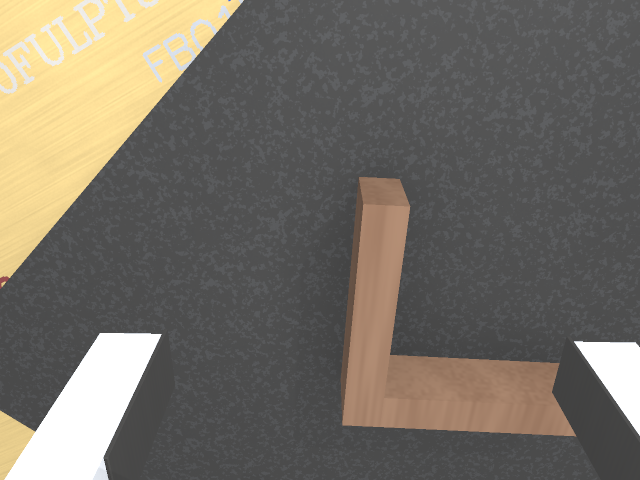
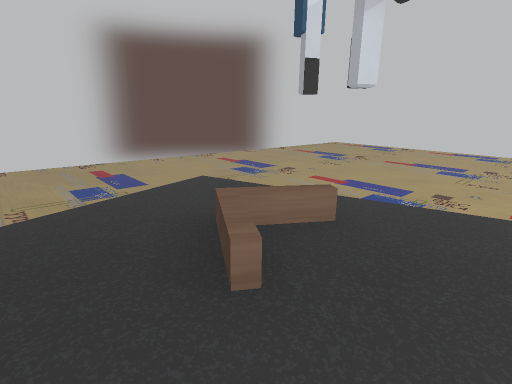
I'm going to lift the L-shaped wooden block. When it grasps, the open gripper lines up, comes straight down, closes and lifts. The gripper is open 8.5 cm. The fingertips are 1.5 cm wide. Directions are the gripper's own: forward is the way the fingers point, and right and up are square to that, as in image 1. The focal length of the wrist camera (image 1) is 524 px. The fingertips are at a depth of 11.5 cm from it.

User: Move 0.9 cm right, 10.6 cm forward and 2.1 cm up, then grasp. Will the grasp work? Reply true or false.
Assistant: false

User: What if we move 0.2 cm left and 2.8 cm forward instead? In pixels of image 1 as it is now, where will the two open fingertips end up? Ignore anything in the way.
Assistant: [193, 291] and [511, 297]

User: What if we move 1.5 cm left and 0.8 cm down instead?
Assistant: [110, 386] and [485, 393]

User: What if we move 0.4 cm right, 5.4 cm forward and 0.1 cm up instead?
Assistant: [230, 244] and [503, 249]

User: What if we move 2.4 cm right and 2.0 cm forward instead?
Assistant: [286, 308] and [620, 314]

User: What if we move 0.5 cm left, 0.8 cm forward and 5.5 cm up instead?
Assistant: [124, 95] and [578, 103]

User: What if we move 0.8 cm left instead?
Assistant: [133, 356] and [520, 364]

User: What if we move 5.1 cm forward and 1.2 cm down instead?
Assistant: [218, 286] and [485, 291]
